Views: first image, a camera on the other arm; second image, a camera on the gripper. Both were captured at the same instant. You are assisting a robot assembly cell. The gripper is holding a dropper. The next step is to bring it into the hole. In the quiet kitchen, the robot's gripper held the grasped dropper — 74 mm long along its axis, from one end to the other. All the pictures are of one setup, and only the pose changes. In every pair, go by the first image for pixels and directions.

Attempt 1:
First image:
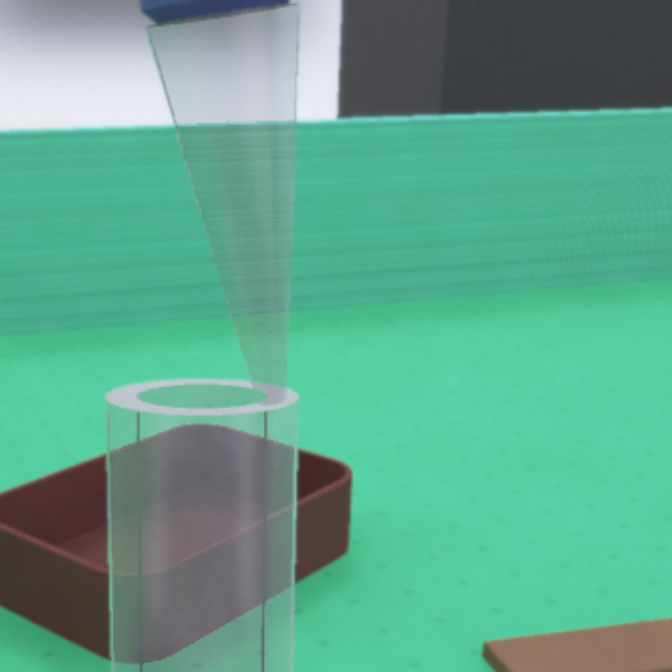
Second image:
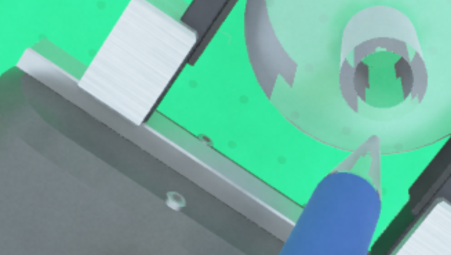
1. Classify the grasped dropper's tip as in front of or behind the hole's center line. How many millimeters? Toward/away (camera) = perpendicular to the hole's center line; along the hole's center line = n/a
in front, 10 mm
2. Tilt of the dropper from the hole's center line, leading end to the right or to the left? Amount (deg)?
right, 8 deg

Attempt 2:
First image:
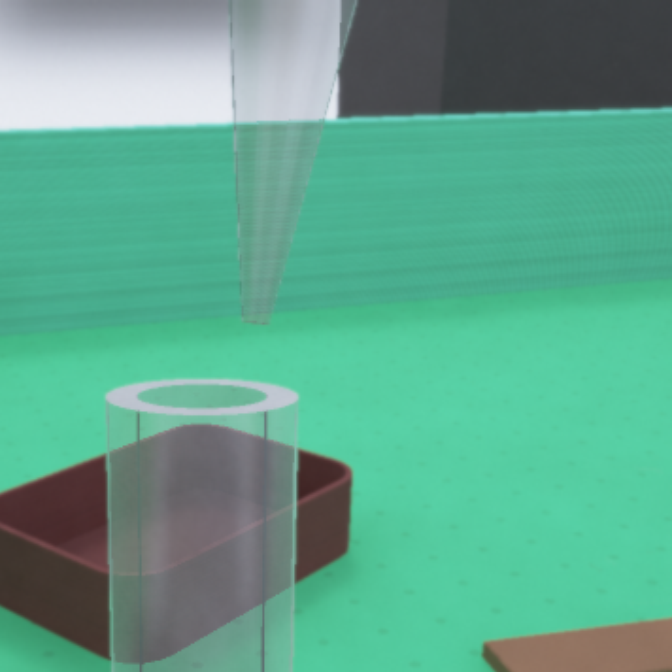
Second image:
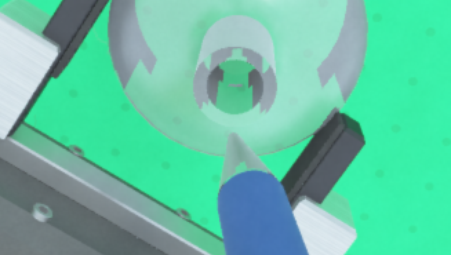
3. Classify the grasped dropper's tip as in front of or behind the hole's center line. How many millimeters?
in front, 6 mm
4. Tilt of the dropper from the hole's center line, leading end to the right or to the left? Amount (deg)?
left, 6 deg

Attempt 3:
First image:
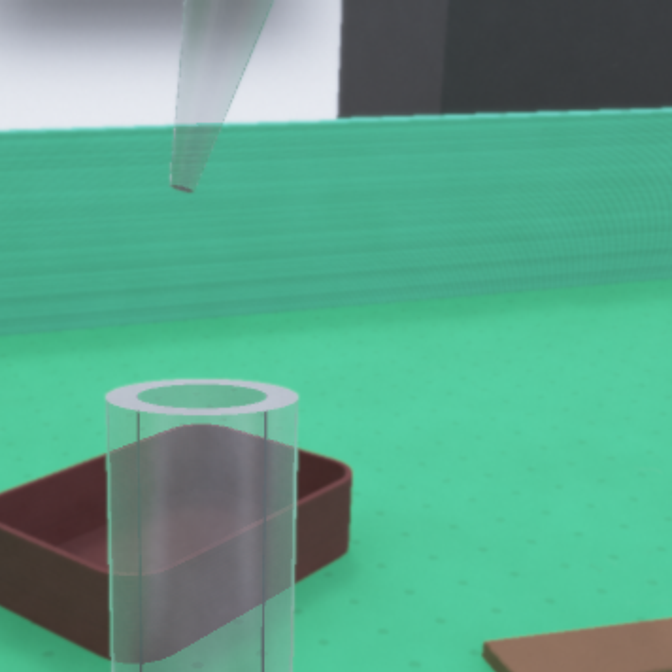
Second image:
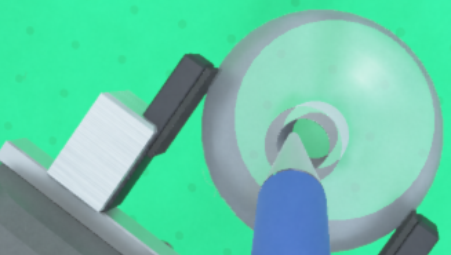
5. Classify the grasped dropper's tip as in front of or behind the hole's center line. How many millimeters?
behind, 2 mm
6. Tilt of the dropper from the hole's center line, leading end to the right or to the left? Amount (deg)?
left, 14 deg

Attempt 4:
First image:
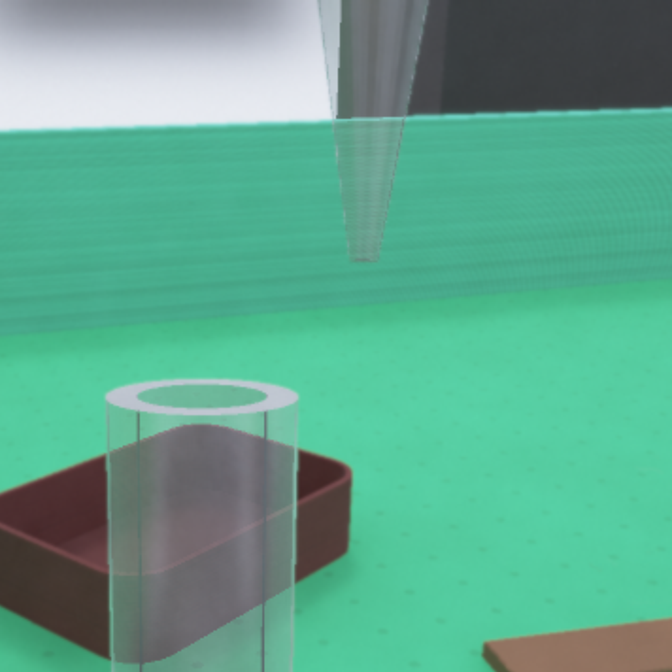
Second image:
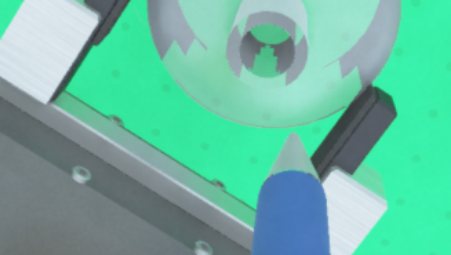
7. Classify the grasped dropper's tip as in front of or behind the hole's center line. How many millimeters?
in front, 8 mm
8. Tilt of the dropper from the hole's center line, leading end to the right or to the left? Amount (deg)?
0 deg
